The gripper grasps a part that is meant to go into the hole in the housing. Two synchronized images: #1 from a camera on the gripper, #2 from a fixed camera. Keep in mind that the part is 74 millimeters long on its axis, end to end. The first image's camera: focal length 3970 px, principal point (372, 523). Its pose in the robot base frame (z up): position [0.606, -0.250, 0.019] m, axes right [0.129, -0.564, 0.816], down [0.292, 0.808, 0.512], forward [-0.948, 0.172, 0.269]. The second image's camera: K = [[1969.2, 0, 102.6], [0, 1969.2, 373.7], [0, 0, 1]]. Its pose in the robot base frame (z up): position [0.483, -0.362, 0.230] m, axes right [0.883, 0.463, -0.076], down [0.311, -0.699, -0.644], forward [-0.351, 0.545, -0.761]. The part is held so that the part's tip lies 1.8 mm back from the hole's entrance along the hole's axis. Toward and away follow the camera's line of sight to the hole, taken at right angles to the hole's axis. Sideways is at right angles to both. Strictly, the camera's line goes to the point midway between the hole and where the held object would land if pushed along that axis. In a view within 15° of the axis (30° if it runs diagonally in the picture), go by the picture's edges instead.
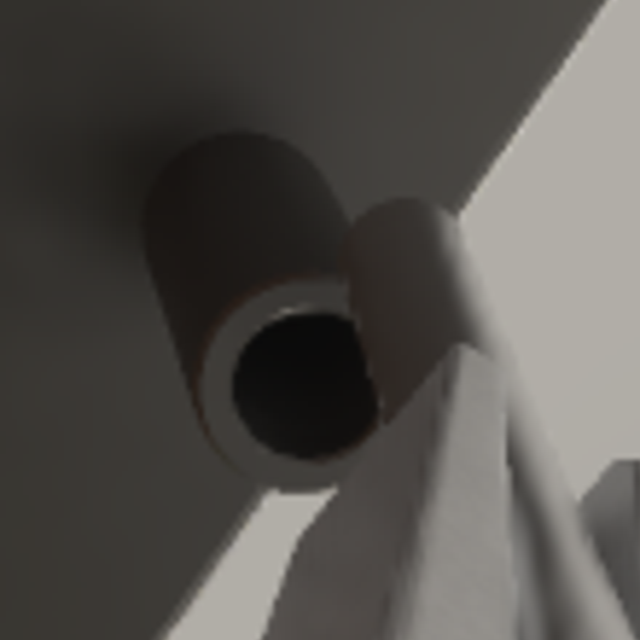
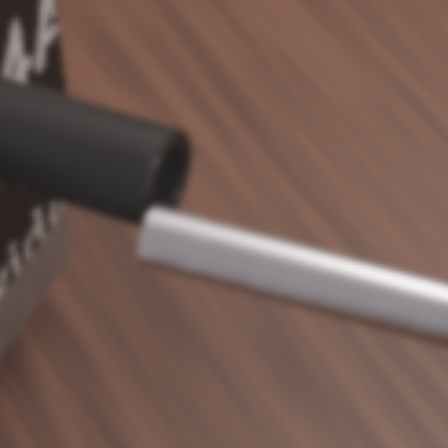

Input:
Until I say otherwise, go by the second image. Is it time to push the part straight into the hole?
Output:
No. Tilt the part's tail end 3° toward the bottom of the picture and 2° toward the viewer, pivoting on its tip. Shift the part 6.5 mm toward the top of the picture and 5.6 mm away from the viewer. Then push it straight in.
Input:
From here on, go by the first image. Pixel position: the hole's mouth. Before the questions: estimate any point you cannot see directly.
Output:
(309, 386)
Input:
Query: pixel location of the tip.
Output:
(403, 261)
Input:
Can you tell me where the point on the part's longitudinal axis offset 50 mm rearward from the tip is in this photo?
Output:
(527, 601)
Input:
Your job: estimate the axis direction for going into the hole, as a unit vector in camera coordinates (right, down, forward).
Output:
[-0.13, -0.29, 0.95]
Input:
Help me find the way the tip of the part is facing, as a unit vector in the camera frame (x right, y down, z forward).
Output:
[-0.09, -0.34, 0.94]
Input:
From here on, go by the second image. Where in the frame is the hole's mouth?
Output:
(170, 181)
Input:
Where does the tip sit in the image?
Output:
(150, 235)
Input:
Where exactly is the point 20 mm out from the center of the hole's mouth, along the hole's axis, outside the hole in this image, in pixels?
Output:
(328, 230)
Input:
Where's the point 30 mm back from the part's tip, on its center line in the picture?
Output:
(403, 303)
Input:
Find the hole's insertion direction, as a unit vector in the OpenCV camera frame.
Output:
[-0.88, -0.31, 0.35]
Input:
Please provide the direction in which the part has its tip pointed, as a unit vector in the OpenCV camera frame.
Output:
[-0.91, -0.27, 0.32]
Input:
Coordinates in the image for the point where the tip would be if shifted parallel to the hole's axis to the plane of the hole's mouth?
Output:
(136, 230)
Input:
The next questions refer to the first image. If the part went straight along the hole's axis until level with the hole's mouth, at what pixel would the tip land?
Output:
(399, 253)
